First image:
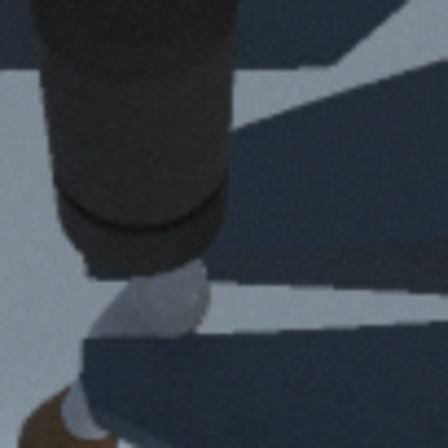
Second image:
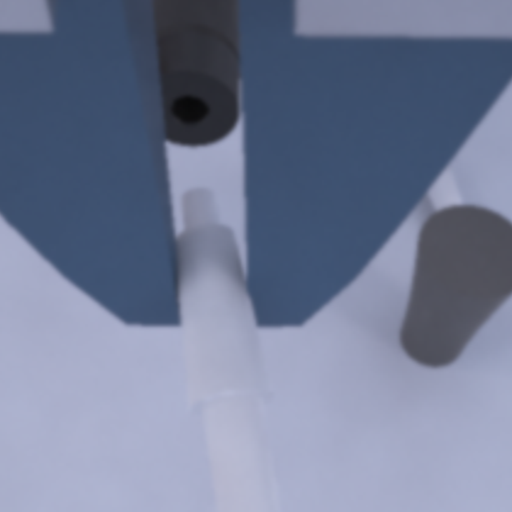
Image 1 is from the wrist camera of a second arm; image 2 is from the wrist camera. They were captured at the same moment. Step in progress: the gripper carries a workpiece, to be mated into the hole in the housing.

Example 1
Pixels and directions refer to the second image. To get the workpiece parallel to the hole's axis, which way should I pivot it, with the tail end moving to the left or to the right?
left
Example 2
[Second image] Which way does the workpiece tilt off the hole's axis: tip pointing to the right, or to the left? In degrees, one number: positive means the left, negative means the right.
10.6
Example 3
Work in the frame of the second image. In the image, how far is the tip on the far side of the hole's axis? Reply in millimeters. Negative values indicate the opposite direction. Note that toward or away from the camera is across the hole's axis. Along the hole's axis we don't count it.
-3
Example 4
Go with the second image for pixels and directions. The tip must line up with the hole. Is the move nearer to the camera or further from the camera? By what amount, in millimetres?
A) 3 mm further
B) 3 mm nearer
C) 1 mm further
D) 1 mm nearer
A
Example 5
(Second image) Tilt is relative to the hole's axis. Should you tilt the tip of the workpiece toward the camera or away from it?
away
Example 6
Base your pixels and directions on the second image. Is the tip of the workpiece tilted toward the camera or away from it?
toward
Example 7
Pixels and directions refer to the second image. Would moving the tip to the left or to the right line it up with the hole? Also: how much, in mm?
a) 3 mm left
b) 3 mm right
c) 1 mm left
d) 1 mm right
c
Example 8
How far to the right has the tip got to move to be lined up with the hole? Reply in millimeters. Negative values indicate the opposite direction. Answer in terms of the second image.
-1
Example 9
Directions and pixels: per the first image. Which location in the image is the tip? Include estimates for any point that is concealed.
[183, 276]
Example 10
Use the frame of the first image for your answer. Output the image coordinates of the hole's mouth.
[141, 200]
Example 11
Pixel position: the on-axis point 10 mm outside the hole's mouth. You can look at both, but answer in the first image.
[144, 268]
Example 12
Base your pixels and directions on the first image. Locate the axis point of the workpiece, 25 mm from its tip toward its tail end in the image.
[128, 356]
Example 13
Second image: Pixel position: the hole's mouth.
[189, 110]
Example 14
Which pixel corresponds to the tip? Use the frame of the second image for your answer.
[197, 196]
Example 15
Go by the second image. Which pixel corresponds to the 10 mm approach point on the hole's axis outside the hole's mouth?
[186, 182]
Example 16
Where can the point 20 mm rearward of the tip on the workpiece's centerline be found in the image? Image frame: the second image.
[227, 380]
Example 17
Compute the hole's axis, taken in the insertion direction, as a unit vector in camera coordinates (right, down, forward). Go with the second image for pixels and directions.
[0.00, -0.92, 0.39]
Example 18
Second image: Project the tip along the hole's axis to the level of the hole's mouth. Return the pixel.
[201, 91]
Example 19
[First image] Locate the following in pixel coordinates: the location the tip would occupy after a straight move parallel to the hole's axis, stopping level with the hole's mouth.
[184, 180]
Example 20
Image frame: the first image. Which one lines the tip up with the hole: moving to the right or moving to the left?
left
